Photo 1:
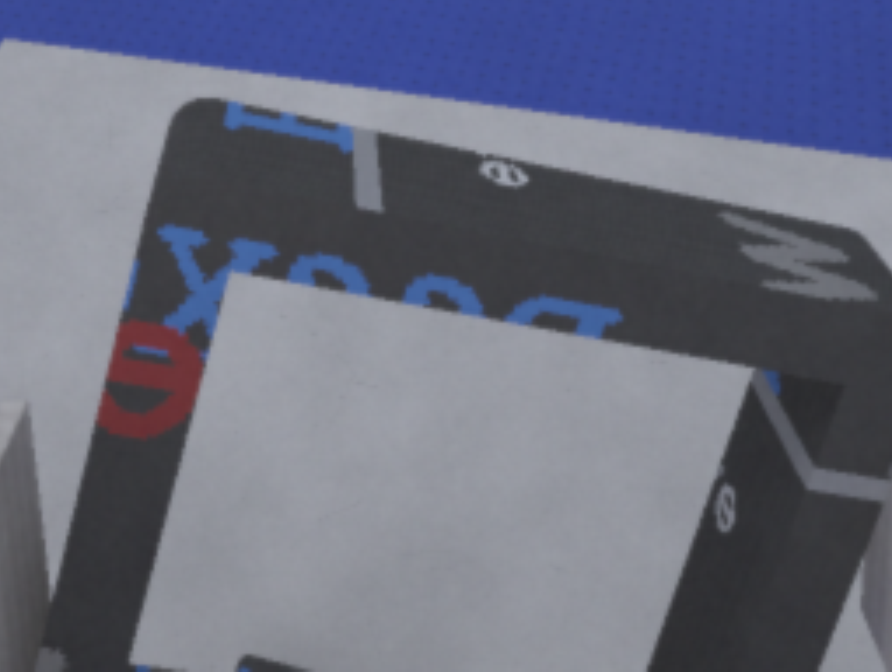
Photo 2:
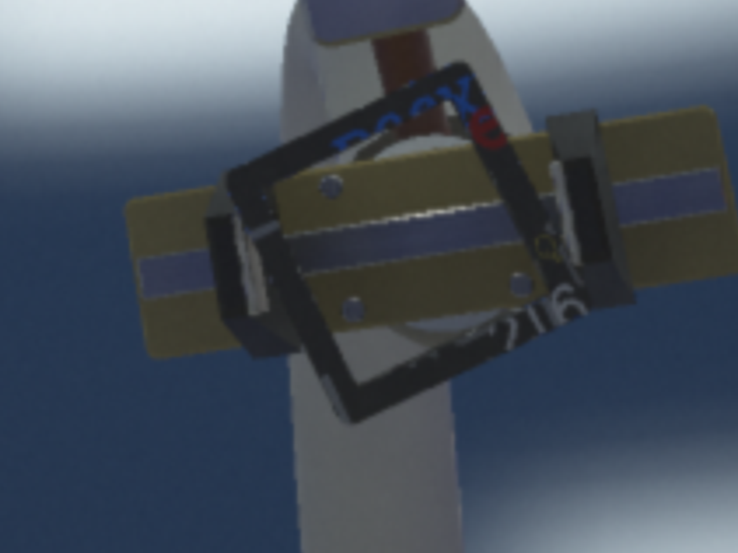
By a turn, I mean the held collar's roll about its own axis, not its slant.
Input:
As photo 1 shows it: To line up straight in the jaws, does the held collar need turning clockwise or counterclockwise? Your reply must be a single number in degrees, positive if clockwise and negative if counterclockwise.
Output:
-16.5

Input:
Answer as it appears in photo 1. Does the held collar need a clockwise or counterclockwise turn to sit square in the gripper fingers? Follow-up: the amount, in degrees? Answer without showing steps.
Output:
Counterclockwise, 16.5 deg

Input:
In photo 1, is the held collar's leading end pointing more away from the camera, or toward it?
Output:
Away
